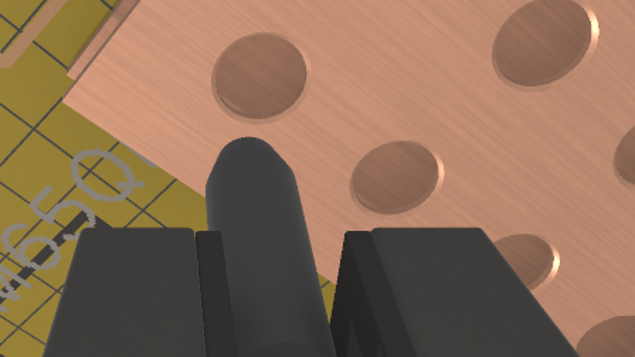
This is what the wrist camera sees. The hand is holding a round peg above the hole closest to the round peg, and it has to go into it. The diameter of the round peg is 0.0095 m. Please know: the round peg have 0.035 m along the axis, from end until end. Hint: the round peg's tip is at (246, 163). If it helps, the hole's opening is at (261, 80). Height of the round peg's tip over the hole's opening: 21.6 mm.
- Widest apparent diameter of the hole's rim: 93 px
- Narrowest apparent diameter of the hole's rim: 82 px
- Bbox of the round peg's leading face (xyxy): [216, 136, 277, 189]
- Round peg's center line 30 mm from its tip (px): (273, 345)
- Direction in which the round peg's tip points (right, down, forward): [0.03, -0.58, 0.81]
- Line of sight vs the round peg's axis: 30°
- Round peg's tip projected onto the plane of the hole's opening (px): (231, 79)
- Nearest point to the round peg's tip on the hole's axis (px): (281, 164)

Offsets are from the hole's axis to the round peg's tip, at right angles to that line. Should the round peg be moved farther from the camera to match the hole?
Yes

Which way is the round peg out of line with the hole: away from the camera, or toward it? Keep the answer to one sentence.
It is out of line toward the camera.

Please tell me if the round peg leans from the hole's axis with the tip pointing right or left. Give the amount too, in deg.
Right, 1°

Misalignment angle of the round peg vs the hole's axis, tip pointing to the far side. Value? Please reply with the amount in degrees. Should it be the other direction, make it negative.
+1

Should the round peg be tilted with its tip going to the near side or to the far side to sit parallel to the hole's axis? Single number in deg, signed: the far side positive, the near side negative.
-1
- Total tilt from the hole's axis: 1°
